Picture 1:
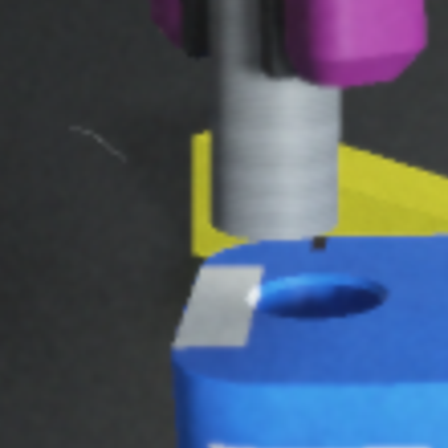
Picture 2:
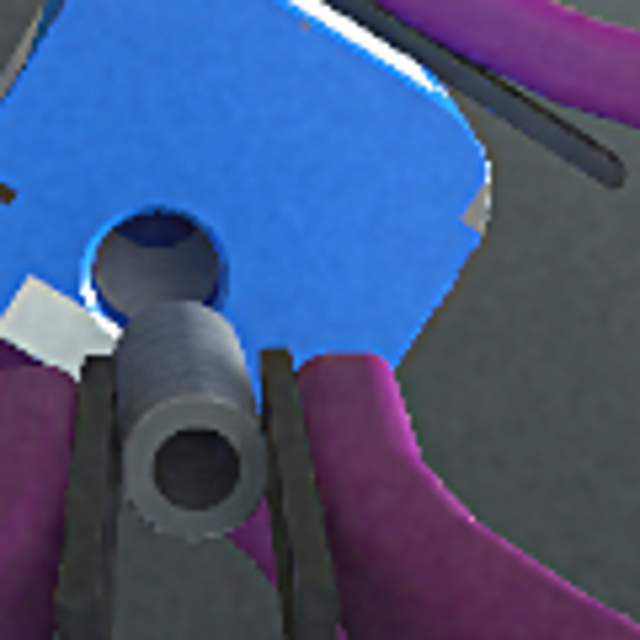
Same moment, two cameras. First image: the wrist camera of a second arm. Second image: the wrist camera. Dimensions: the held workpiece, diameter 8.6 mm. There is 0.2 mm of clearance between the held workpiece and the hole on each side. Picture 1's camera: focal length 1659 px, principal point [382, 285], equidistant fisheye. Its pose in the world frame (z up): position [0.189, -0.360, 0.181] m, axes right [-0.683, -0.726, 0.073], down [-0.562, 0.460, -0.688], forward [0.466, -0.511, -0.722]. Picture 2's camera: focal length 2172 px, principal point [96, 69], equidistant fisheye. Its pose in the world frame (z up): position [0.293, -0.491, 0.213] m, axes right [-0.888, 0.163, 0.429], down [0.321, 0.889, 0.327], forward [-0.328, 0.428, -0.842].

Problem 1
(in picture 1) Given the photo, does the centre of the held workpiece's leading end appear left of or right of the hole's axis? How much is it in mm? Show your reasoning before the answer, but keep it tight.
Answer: Tip at [273, 221], hole at [318, 295]
Gap along the axis ≈ 6.4 mm
Pushed straight in, it lands at [277, 311]
Its miss has a component of 41.5 px left
Scale that way ≈ 14.41 px/mm
Offset = 41.5 / 14.41 = 2.9 mm
Answer: 2.9 mm left
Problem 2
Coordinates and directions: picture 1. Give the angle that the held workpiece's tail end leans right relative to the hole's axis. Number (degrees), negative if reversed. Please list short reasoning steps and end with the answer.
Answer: Tip at [273, 221]
10 mm back along its center line: [275, 76]
If it were straight, that would be at [268, 75]
The difference has a component of 6.8 px right
At about 15.21 px/mm, that's 6.8 / 15.21 = 0.4 mm
Its tail end leans asin(0.4 / 10) = 2° that way, so its tip points left
Answer: +2
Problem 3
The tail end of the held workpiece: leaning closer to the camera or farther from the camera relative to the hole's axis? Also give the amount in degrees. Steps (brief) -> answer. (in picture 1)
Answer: Tip at [273, 221]
10 mm back along its center line: [275, 76]
If it were straight, that would be at [268, 75]
The difference has a component of 0.7 px closer to the camera
At about 2.78 px/mm, that's 0.7 / 2.78 = 0.3 mm
Its tail end leans asin(0.3 / 10) = 2° that way, so its tip points farther from the camera
Answer: 2° closer
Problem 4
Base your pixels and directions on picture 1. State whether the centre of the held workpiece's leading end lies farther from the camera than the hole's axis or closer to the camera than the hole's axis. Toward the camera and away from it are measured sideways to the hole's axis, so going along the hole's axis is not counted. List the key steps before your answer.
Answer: Picture 1: tip at [273, 221], hole at [318, 295]
Picture 2: tip at [177, 364], hole at [155, 277]
Let g be the gap along the axis, d the offset away from picture 1's camera, and s the offset to the right in picture 1
s ≈ -2.9 mm
In picture 1 it looks 5.1 mm out along the axis: 0.95 g + 0.31 d = 5.1
In picture 2 it looks 1.4 mm across the axis (right is positive): -0.88 d + 0.47 s = 1.4
Solving: g = 6.4 mm, d = -3.1 mm
Answer: Closer
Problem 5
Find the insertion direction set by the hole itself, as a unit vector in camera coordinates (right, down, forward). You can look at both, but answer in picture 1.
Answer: [0.02, 0.95, 0.31]
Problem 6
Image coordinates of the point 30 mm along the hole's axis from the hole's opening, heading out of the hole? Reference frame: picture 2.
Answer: [155, 428]
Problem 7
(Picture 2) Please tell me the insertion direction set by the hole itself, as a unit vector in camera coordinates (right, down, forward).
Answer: [0.03, -0.18, 0.98]
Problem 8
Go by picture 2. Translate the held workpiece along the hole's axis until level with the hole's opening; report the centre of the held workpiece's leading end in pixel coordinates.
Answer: [176, 334]
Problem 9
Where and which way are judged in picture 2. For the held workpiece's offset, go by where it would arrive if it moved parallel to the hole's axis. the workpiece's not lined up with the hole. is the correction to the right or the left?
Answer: to the left
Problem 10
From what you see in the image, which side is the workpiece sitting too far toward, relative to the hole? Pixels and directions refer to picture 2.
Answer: The right
